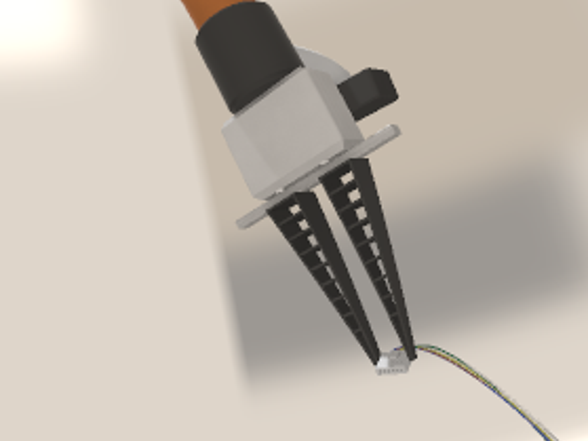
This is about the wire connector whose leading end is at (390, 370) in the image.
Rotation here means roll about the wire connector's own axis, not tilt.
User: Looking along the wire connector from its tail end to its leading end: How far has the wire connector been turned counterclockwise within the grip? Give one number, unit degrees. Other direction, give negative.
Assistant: 16
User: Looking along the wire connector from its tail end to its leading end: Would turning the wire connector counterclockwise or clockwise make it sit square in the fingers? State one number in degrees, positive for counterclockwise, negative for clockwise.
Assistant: -16
